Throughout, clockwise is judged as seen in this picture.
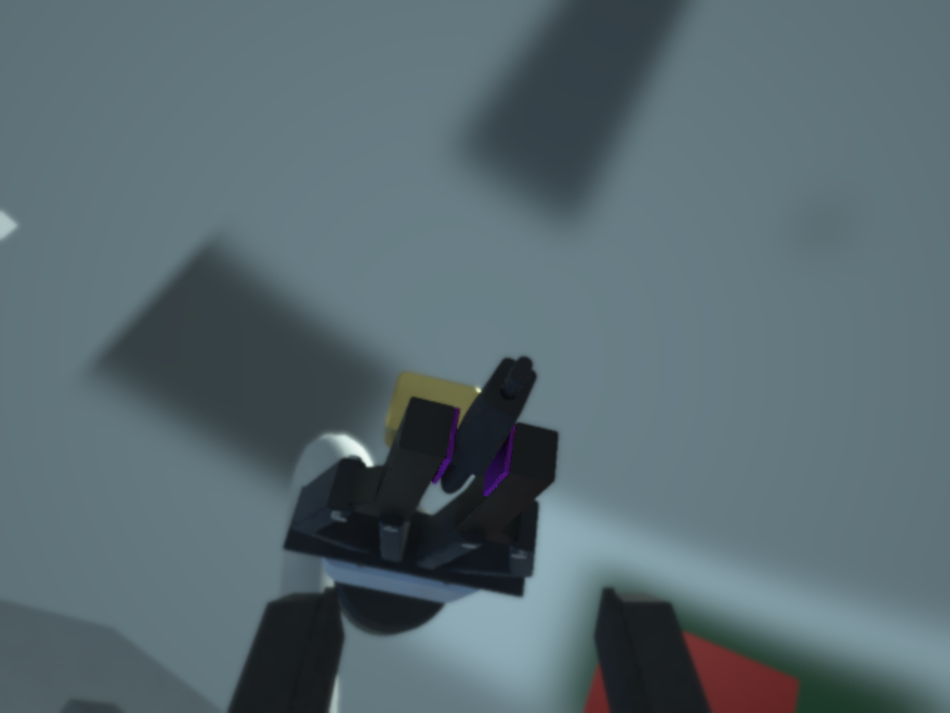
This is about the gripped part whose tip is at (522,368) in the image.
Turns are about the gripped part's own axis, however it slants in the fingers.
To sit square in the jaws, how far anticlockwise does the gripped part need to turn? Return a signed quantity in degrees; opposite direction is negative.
+15.7
